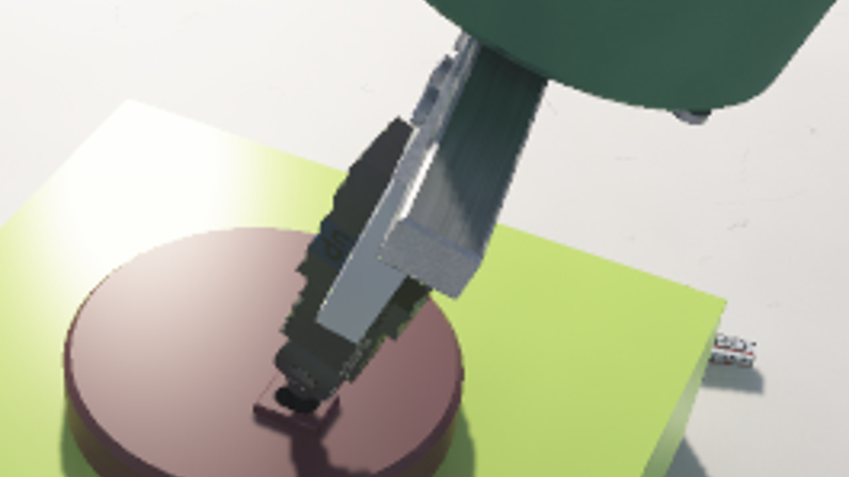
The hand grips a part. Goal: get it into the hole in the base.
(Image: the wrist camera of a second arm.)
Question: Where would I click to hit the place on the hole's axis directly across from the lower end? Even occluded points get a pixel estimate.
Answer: (297, 390)
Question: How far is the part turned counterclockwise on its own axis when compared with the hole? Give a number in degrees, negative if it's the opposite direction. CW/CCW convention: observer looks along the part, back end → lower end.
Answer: -4
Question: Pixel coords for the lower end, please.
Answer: (299, 389)
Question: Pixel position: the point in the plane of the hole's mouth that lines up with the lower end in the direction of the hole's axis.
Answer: (299, 398)
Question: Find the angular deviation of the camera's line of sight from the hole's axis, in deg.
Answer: 45 deg
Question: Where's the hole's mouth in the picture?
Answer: (297, 399)
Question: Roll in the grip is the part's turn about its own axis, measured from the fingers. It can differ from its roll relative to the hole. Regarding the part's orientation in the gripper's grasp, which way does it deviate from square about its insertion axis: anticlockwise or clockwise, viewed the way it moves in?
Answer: Clockwise
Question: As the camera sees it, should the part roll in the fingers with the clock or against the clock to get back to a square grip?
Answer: against the clock
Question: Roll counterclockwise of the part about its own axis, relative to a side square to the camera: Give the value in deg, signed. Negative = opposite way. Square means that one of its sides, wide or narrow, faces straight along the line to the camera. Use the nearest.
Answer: -7
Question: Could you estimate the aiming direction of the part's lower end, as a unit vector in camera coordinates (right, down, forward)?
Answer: [-0.22, 0.49, 0.84]
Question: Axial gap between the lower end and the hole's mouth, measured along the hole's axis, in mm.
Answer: 2.1 mm
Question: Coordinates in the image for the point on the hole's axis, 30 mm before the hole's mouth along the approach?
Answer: (309, 259)
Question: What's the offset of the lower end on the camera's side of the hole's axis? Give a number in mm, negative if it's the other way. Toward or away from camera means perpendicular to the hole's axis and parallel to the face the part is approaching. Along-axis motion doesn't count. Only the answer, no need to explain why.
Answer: -0.2
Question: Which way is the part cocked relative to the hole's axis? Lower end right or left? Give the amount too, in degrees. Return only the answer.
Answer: left, 14 deg
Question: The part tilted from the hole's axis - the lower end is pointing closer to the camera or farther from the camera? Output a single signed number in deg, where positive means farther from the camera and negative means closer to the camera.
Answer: 13
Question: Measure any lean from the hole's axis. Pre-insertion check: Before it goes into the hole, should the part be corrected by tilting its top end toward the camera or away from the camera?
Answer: Its top end should be tilted 13° away from the camera.
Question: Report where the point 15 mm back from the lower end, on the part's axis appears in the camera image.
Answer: (328, 341)
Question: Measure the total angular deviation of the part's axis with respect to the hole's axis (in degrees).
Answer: 19 deg
